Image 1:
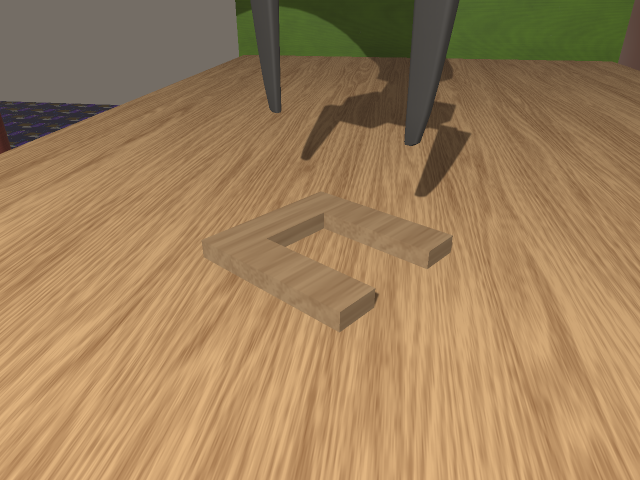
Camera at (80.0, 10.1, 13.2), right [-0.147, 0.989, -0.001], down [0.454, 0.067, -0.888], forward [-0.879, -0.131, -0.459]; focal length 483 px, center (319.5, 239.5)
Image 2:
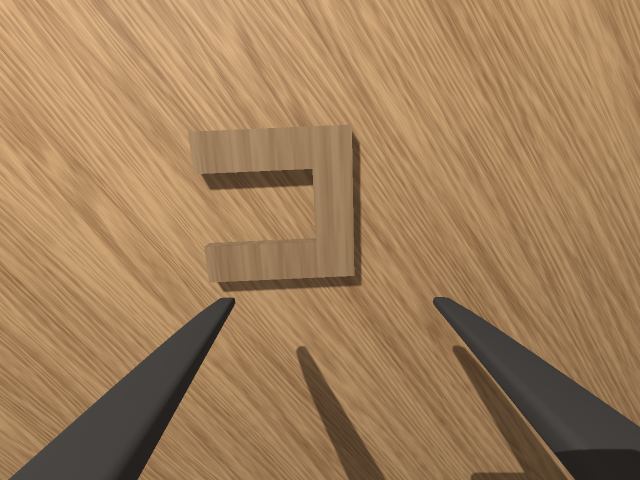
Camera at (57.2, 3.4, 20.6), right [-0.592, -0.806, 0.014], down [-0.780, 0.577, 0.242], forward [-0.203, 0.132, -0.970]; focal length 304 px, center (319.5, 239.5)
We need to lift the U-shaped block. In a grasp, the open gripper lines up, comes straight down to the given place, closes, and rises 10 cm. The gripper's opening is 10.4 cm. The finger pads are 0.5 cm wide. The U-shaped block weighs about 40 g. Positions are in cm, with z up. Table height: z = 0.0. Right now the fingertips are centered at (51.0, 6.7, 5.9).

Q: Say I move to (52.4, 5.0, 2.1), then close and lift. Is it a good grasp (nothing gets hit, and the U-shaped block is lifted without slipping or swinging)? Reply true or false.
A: false

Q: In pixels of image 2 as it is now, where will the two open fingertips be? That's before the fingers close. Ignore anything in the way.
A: (257, 242) and (422, 242)

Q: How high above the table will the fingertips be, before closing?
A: 2.1 cm

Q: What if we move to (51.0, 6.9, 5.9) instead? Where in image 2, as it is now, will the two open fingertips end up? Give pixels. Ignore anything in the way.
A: (233, 302) and (430, 302)

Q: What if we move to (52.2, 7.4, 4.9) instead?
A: (215, 284) and (404, 284)

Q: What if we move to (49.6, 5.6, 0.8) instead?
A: (279, 275) and (429, 274)

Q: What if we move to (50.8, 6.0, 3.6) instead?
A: (255, 280) and (430, 279)

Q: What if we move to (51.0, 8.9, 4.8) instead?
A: (210, 314) and (392, 313)

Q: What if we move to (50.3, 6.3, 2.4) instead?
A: (261, 282) and (423, 281)
